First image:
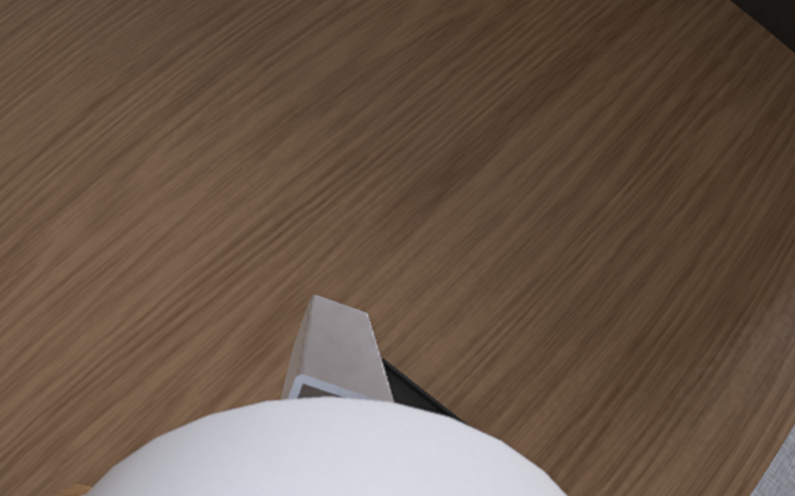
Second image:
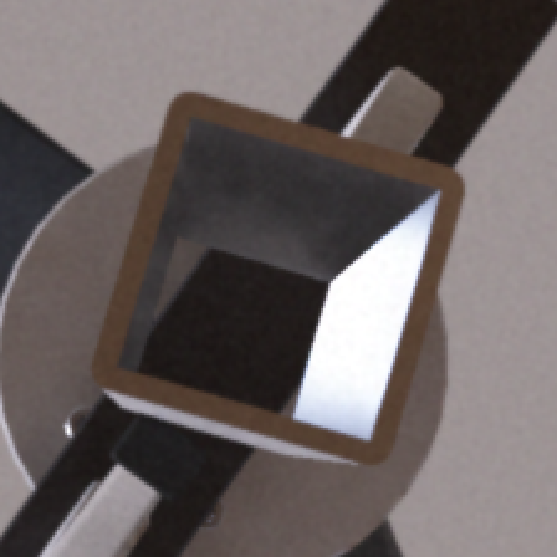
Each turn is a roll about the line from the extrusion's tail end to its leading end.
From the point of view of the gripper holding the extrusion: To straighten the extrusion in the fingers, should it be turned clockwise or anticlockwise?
Anticlockwise

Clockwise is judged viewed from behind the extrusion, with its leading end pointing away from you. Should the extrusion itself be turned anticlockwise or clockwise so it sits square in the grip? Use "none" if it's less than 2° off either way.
Anticlockwise

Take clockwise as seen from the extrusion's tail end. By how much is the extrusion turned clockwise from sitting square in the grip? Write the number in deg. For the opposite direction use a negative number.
19
